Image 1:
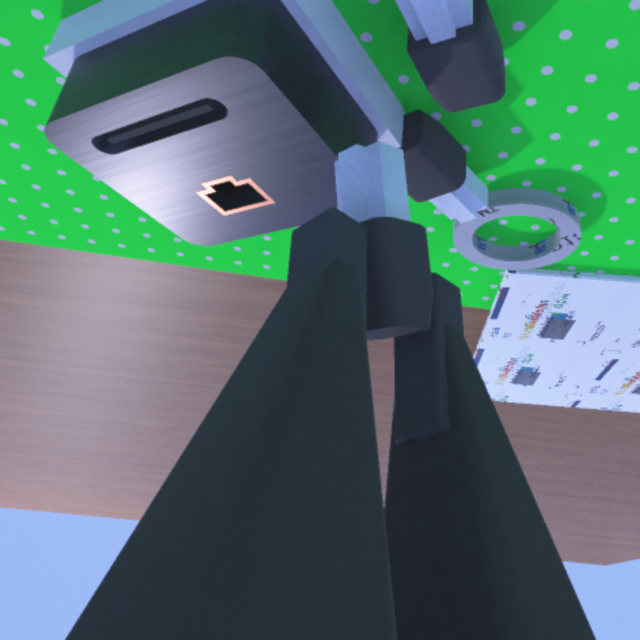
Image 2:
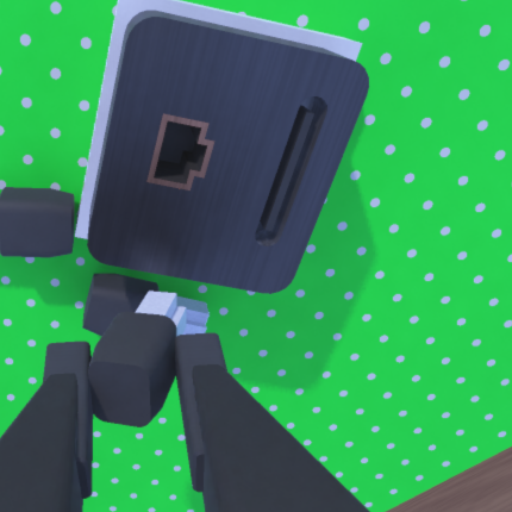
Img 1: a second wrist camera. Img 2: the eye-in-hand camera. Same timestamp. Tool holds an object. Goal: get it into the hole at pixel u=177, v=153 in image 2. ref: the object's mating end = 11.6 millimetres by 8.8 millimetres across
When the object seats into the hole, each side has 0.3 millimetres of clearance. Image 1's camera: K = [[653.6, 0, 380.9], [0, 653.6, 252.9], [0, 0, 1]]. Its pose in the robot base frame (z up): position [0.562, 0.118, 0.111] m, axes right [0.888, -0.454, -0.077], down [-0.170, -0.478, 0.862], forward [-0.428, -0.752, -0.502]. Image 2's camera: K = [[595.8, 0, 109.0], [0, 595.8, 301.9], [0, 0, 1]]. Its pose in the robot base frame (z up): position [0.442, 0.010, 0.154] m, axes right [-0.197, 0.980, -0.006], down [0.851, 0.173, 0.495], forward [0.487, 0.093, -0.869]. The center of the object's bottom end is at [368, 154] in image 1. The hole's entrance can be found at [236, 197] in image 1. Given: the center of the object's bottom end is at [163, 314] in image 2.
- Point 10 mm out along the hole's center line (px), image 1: [227, 235]
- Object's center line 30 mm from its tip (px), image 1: [382, 312]
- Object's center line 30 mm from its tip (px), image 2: [125, 383]
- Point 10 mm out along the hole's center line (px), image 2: [181, 167]
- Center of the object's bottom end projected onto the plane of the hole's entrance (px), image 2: [162, 306]
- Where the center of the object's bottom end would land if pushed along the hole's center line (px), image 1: [369, 141]

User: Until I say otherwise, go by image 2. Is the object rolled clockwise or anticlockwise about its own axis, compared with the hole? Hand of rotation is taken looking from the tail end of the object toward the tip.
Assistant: Anticlockwise

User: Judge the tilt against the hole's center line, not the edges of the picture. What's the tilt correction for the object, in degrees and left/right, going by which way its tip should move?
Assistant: 17° left

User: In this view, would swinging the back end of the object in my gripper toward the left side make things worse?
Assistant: Yes

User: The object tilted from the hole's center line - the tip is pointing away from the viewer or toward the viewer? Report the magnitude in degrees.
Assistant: Away, 7°

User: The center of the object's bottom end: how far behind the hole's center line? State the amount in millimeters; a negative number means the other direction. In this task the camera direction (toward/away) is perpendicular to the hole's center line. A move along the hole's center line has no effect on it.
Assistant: 36

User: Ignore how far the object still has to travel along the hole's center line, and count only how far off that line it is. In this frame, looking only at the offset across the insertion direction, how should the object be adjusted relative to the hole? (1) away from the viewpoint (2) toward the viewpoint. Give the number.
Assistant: 2

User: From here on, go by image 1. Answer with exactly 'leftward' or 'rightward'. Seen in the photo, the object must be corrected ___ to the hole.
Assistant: leftward

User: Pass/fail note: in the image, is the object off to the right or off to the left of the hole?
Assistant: Off to the right
